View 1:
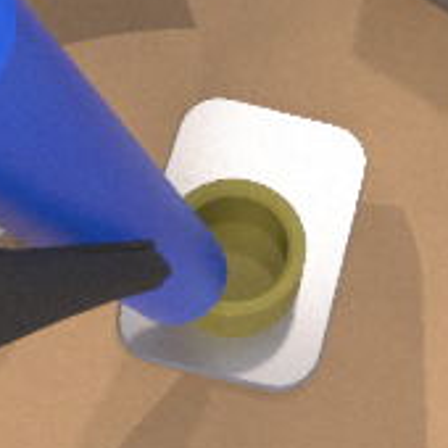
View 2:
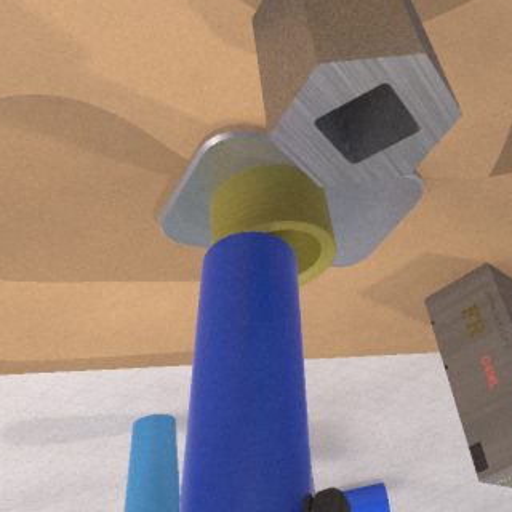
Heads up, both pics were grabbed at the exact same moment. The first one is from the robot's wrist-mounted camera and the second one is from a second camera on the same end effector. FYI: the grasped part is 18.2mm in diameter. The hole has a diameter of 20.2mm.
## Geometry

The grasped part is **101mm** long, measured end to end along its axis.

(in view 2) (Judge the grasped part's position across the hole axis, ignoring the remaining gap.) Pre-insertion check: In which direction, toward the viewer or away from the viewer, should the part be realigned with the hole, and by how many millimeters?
Away from the viewer, 11.7 mm
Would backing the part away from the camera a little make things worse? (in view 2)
No
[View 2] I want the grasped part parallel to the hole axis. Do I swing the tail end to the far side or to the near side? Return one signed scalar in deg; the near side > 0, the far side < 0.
-11
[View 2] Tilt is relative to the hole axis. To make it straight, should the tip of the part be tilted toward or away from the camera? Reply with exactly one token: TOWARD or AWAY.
TOWARD
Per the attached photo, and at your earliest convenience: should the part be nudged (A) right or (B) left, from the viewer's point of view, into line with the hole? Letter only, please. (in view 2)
A
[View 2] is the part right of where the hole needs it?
no
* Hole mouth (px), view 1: (233, 244)
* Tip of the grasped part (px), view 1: (175, 272)
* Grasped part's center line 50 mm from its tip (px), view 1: (89, 196)
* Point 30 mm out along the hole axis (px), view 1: (233, 181)
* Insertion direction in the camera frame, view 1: [-0.14, 0.36, 0.92]
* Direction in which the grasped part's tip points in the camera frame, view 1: [0.01, 0.25, 0.97]
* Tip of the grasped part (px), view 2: (250, 265)
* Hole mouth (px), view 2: (276, 260)
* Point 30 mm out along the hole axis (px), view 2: (293, 395)
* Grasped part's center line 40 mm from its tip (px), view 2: (247, 469)
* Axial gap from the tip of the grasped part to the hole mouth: 8.0 mm
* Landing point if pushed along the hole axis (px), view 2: (247, 232)
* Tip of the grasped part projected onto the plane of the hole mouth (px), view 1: (177, 286)
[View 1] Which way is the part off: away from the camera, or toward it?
toward
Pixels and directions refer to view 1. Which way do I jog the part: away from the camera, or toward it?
away
